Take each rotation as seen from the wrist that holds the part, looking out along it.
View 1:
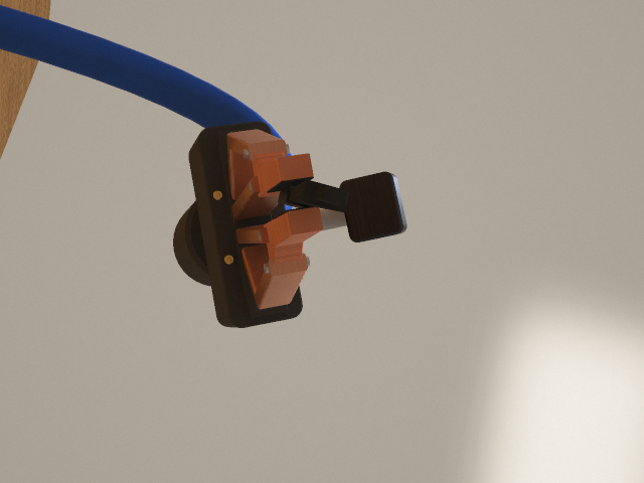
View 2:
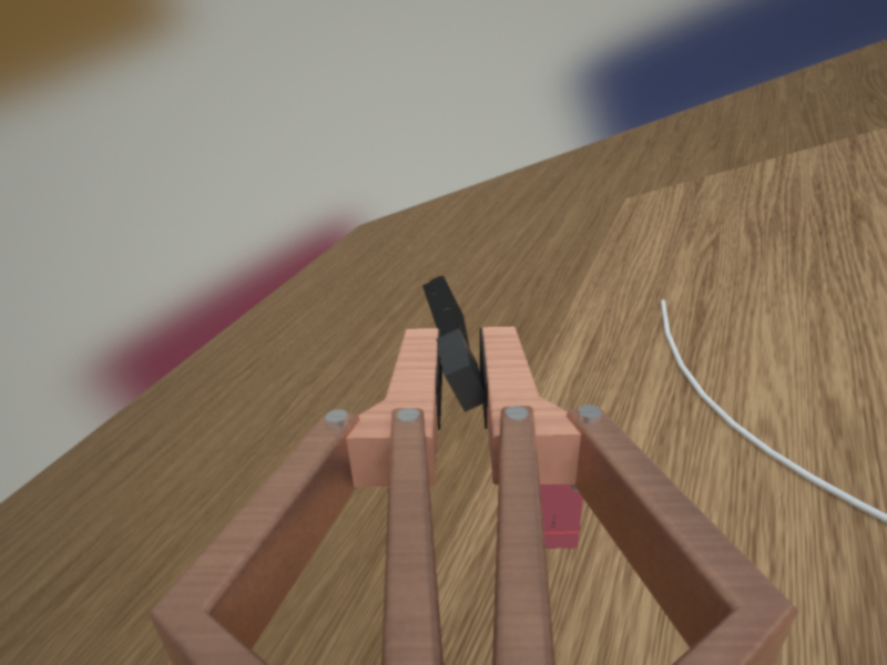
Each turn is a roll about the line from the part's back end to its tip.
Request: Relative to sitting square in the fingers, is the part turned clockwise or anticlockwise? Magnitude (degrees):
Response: Anticlockwise, 23°
